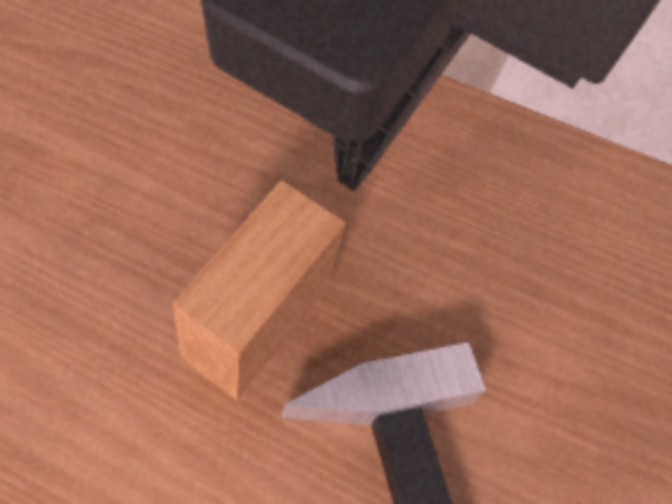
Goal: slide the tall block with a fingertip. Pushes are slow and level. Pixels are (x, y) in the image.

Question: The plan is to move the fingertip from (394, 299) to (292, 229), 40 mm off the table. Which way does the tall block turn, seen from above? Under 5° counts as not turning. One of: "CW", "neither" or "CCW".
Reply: CCW
